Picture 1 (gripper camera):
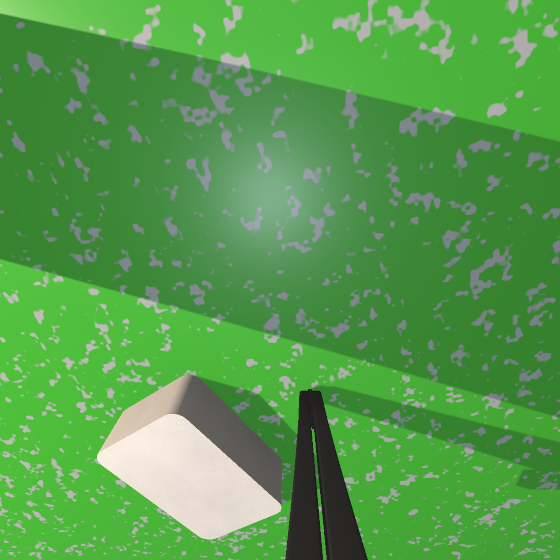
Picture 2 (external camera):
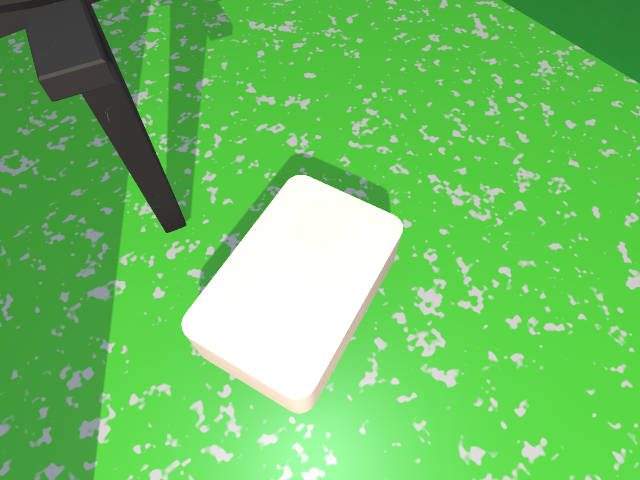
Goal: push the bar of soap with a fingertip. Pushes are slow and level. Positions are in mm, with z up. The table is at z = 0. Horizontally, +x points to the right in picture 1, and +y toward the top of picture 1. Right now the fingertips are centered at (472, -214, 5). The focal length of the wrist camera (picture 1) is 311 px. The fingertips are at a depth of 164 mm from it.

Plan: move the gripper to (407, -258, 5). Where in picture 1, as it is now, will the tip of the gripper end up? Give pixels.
(197, 451)

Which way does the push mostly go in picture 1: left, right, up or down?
left

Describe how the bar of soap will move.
It slides along with almost no turn.

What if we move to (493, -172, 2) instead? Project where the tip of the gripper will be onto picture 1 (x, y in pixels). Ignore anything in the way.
(357, 325)
